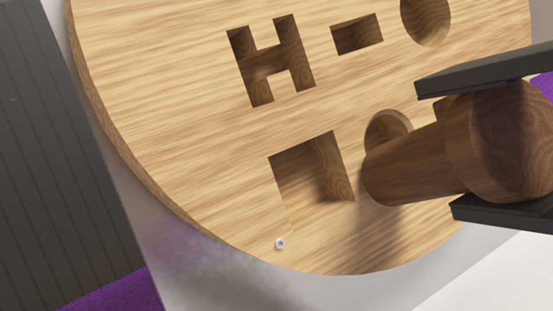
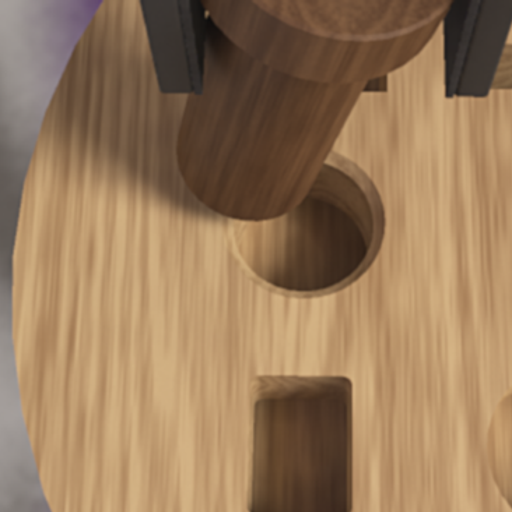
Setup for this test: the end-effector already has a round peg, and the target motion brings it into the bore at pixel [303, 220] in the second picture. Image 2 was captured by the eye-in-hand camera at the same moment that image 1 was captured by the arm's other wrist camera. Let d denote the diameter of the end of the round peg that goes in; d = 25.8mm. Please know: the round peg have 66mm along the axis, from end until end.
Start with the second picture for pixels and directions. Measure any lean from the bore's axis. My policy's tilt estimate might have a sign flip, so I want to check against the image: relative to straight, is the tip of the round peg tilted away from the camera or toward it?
The tip is tilted toward the camera.
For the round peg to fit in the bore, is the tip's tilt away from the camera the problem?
No
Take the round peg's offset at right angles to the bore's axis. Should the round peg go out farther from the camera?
No
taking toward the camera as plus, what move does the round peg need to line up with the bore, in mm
+11 mm
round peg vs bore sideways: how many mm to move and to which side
10 mm, right
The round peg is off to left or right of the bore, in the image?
Left
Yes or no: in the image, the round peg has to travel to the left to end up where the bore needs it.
No
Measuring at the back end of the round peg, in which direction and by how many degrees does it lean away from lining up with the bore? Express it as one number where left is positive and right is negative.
-13°
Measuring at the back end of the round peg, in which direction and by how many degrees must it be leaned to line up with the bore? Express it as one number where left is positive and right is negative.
+13°
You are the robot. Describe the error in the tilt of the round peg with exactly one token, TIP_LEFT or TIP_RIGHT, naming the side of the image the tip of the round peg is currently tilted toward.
TIP_LEFT
